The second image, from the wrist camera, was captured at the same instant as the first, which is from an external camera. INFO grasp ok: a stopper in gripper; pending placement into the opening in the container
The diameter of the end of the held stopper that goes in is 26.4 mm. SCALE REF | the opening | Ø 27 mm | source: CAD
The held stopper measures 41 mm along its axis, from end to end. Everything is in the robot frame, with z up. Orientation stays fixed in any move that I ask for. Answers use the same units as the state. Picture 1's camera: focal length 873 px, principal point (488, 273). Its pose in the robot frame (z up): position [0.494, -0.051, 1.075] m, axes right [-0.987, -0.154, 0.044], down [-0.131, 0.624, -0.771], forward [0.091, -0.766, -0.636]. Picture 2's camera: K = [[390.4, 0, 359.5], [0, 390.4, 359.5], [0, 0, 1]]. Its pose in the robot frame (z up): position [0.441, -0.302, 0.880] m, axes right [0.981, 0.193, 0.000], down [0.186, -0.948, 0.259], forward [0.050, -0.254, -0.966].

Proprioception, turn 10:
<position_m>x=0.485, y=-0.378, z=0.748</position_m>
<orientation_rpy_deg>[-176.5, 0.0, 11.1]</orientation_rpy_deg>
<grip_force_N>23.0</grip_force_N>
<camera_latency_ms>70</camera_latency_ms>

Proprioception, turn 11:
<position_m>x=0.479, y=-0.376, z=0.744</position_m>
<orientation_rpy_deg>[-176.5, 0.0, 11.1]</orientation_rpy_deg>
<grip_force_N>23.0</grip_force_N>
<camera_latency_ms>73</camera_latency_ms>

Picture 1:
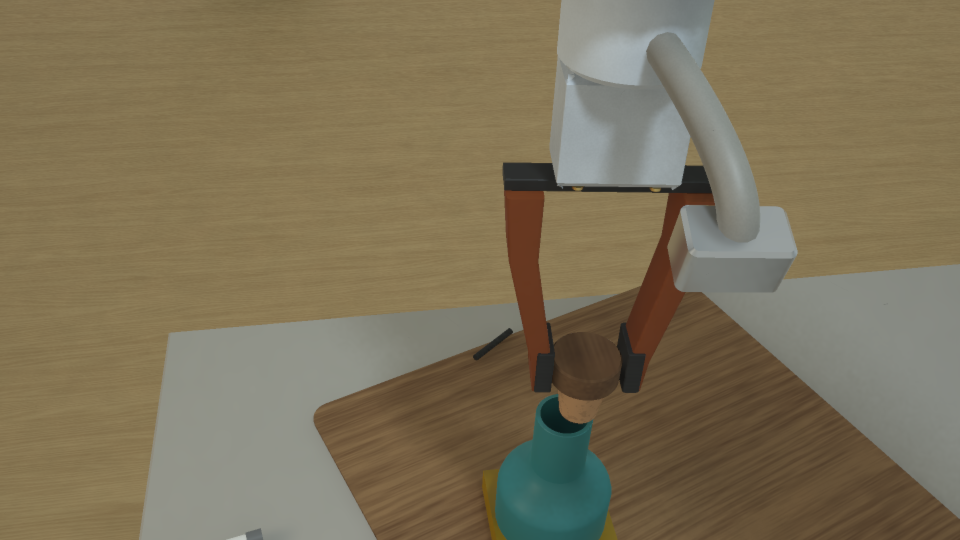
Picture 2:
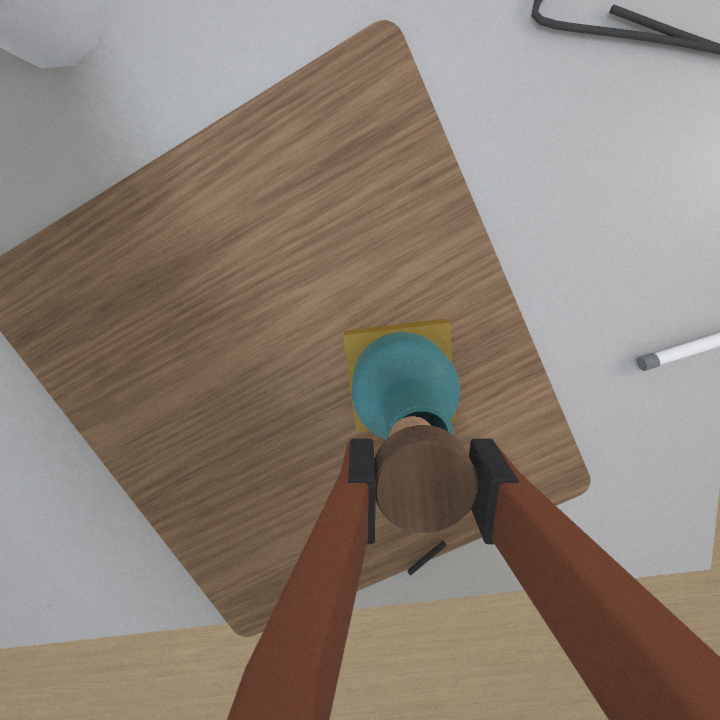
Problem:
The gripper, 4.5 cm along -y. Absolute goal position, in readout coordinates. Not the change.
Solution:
x=0.479, y=-0.421, z=0.744
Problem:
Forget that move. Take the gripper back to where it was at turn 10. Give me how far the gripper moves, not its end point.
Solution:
x=0.006, y=-0.002, z=0.004
